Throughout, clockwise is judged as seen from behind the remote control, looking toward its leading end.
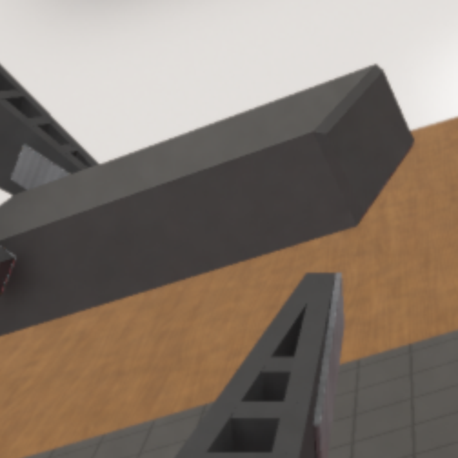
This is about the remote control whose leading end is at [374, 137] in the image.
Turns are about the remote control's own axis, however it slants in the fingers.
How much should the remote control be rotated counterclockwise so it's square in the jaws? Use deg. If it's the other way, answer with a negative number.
16

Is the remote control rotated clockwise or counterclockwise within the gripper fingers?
Clockwise
